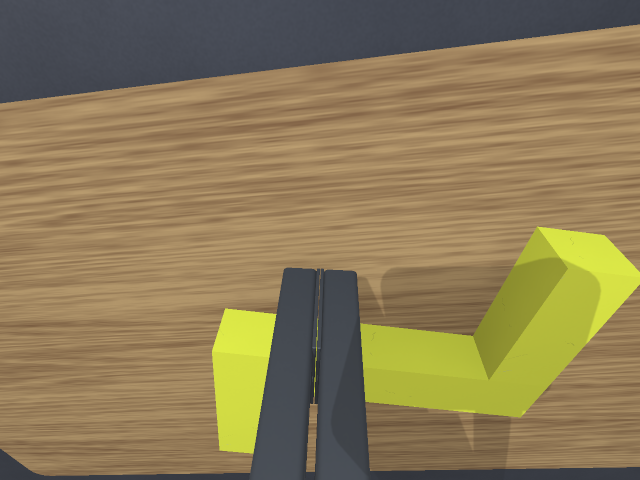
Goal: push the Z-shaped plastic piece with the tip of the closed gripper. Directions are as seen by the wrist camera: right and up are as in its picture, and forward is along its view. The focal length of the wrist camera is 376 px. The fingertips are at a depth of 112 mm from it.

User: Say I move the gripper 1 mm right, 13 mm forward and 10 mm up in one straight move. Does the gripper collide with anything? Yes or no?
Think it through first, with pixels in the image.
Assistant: Path of the gripper's tip: (318, 297) to (320, 262)
Height above the table: 8 mm to -8 mm
After 9 mm, a finger hits the table at (323, 249).
Answer: Yes
